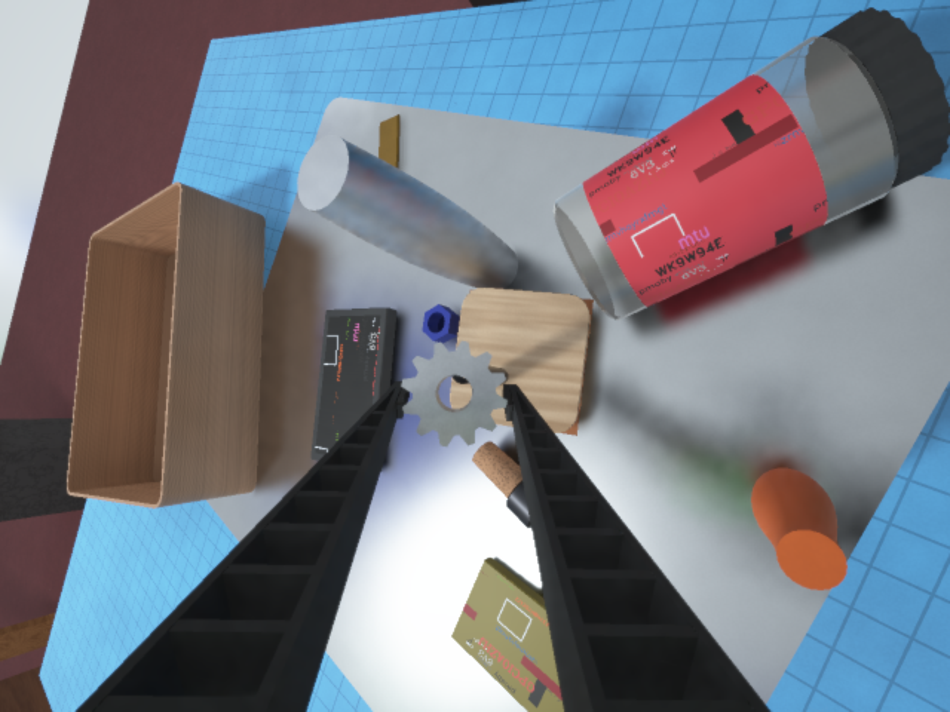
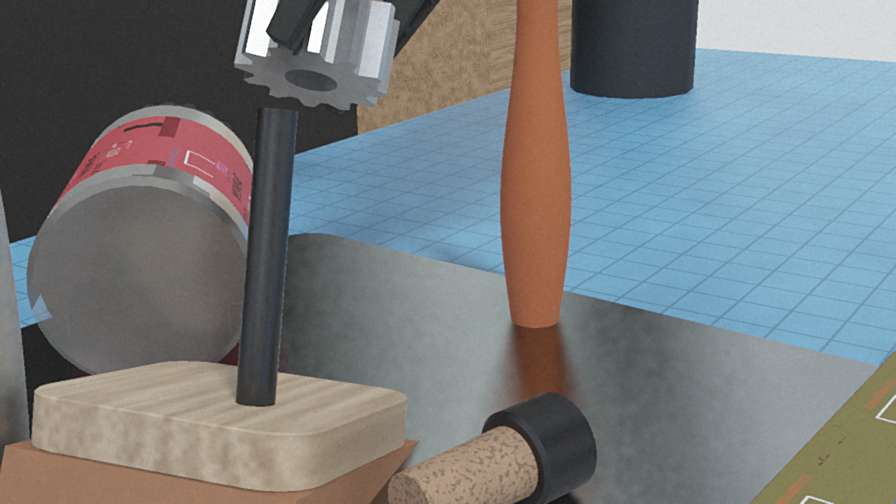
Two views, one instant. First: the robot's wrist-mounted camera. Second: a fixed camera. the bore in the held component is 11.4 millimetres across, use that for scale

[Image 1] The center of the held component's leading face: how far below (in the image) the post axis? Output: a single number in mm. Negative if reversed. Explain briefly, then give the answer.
Leading end at x=455, y=392, post at x=462, y=371
Gap along the axis ≈ 6.6 mm
Pushed straight on, it lands at x=461, y=392
Its miss has a component of 20.2 px down in the image
Scale that way ≈ 2.8 px/mm
Offset = 20.2 / 2.8 = 7.2 mm
Answer: 7.2
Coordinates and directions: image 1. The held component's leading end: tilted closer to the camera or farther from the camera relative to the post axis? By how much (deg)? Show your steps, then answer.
Leading end at x=455, y=392
10 mm back along its center line: x=454, y=392
If it were straight, that would be at x=445, y=392
The difference has a component of 8.5 px closer to the camera
At about 2.97 px/mm, that's 8.5 / 2.97 = 2.9 mm
Its tail end leans asin(2.9 / 10) = 17° that way, so its leading end points farther from the camera
Answer: 17° farther
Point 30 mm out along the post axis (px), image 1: x=432, y=368
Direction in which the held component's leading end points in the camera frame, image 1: [-0.02, 0.06, 1.00]
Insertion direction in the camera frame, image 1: [0.26, 0.07, 0.96]
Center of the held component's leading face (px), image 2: x=311, y=80
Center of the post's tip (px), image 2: x=277, y=109
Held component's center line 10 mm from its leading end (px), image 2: x=319, y=37
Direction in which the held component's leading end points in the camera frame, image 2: [-0.16, 0.96, -0.23]
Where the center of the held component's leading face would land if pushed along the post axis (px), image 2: x=308, y=111
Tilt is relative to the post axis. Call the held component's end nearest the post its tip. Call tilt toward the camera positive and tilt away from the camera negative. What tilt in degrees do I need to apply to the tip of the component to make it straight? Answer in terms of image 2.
-15°
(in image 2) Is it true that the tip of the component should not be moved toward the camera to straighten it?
Yes
